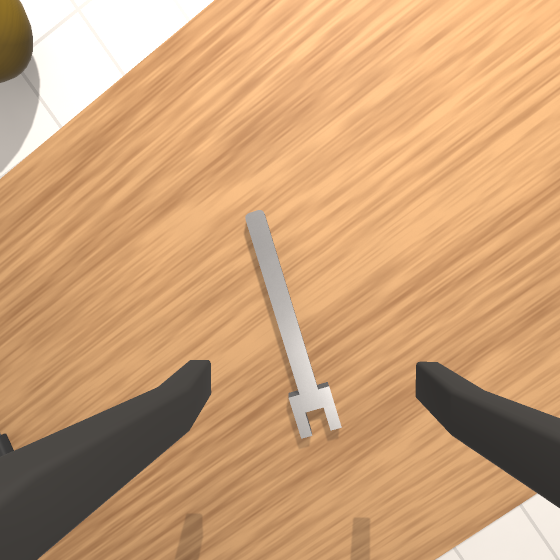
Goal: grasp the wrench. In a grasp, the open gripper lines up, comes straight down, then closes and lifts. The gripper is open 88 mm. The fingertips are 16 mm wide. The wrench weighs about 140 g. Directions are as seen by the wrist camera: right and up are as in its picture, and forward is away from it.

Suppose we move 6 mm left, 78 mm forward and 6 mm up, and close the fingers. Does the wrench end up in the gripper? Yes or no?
Yes

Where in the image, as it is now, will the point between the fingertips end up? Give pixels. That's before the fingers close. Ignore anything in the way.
(291, 333)

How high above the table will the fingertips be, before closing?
4 mm
